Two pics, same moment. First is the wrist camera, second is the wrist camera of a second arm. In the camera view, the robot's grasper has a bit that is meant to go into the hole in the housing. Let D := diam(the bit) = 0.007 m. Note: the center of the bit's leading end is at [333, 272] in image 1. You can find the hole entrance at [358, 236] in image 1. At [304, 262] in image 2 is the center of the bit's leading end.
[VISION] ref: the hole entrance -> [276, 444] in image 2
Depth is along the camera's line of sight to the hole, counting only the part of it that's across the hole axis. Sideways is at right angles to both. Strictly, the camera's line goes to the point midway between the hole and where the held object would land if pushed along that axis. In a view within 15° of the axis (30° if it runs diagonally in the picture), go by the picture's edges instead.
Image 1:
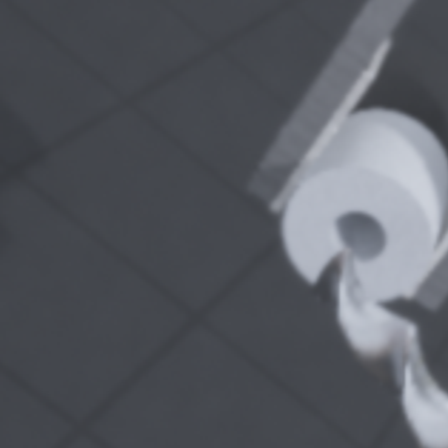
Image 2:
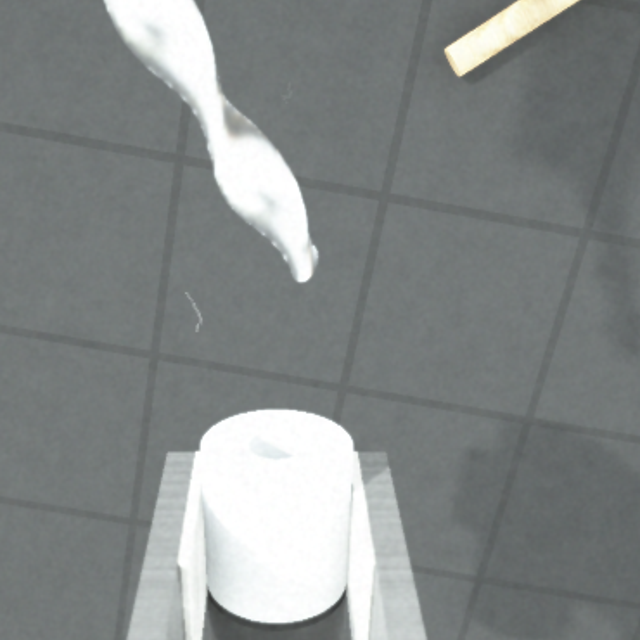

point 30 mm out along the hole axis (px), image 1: [314, 348]
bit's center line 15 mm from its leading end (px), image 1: [385, 342]
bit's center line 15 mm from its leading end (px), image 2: [232, 143]
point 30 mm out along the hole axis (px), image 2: [276, 214]
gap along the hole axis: 26.9 mm
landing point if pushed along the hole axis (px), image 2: [301, 478]
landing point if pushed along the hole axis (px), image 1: [372, 179]
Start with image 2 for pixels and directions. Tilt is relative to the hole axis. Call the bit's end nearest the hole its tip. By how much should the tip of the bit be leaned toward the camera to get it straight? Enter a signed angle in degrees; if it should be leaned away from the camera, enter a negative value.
14.9°
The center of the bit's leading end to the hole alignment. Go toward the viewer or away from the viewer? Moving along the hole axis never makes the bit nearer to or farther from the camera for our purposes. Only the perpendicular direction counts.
away
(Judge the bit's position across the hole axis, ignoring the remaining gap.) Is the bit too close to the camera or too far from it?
Too close
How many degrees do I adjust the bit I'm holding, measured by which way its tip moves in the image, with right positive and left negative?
-28.3°
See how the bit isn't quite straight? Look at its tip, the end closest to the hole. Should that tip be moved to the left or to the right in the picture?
Left
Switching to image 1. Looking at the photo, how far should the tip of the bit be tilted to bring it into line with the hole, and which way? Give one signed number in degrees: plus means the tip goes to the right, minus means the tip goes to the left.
30.9°
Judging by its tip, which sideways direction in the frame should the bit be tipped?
Right
